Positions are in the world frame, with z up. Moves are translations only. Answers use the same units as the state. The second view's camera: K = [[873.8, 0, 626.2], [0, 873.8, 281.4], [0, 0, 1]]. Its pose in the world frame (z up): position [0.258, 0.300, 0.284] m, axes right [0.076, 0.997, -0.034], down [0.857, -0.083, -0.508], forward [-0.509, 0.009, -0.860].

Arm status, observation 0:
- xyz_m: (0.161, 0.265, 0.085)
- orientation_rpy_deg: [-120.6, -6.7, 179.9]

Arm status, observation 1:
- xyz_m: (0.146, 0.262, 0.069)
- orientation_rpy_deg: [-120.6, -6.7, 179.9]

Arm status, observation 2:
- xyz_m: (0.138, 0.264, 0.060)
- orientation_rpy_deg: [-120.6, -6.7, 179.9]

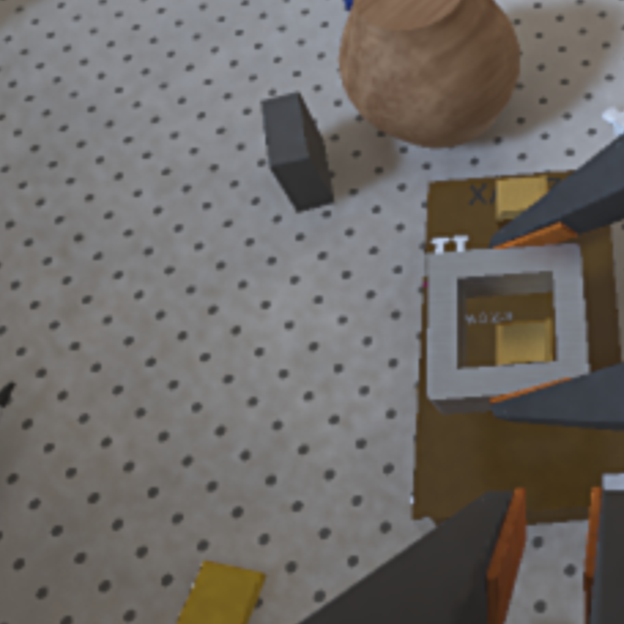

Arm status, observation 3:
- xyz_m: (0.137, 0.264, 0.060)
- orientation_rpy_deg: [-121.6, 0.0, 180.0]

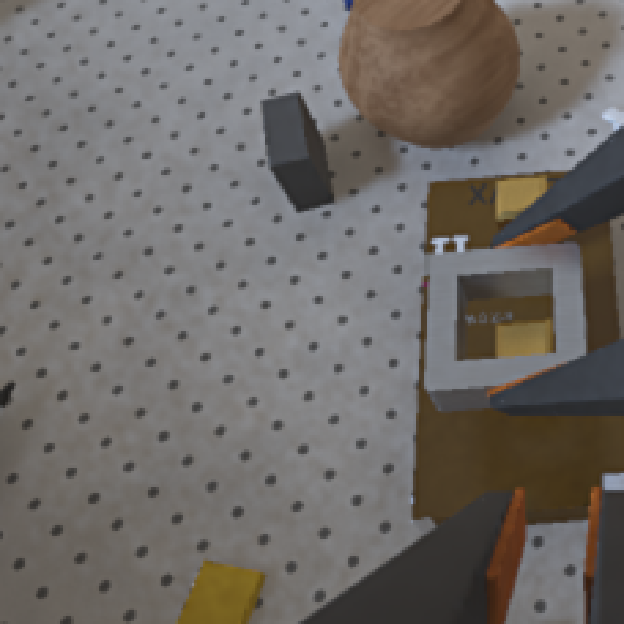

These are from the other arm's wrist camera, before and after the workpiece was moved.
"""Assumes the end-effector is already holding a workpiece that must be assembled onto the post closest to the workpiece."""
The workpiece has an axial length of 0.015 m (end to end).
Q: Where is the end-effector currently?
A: (0.137, 0.264, 0.060)
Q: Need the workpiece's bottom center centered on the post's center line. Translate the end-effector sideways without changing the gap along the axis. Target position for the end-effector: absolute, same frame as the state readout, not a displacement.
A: (0.137, 0.266, 0.060)
